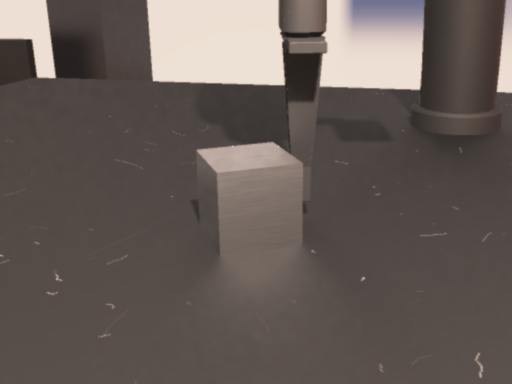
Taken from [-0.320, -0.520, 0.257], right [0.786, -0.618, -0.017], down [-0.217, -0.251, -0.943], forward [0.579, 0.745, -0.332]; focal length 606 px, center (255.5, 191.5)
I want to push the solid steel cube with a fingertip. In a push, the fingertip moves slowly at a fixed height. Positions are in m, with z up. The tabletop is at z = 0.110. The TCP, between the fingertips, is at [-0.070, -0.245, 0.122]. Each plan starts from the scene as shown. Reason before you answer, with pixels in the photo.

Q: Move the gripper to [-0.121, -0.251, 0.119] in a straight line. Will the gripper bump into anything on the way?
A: Path of the gripper's tip: [300, 197] to [243, 224]
Height above the table: 0.012 m to 0.009 m
After 0.007 m, a finger hits the solid steel cube at [282, 148].
Answer: Yes

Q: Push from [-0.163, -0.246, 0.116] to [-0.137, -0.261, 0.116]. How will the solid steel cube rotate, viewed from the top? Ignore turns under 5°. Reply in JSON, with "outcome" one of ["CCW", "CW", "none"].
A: Center of mass: [248, 196]
Path: [178, 246] to [231, 241]
Looking along the push, its line passes 0.022 m right of the center of mass.
Pushing on the right turns it counterclockwise.
Answer: {"outcome": "CCW"}

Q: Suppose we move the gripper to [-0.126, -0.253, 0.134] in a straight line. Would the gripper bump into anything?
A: Path of the gripper's tip: [300, 197] to [238, 202]
Height above the table: 0.012 m to 0.024 m
After 0.009 m, a finger hits the solid steel cube at [281, 149].
Answer: Yes

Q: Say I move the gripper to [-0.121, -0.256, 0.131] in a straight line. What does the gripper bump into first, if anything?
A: Path of the gripper's tip: [300, 197] to [248, 208]
Height above the table: 0.012 m to 0.021 m
After 0.009 m, a finger hits the solid steel cube at [282, 149].
Answer: The solid steel cube
